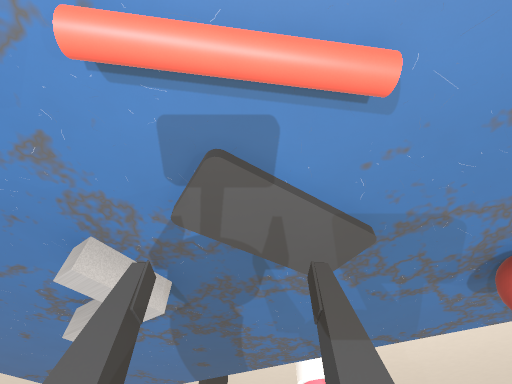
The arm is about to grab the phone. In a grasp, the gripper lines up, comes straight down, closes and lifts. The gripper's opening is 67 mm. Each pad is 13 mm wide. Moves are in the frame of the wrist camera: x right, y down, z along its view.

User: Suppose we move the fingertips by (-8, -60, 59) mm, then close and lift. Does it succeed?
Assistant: No
